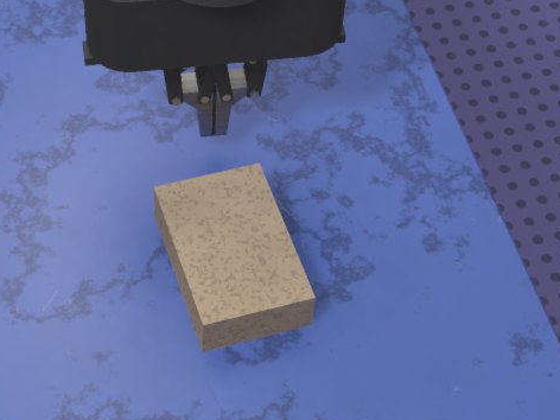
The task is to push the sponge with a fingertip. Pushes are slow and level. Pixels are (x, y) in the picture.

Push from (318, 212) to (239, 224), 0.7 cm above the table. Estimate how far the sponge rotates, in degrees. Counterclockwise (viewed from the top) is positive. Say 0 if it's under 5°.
29
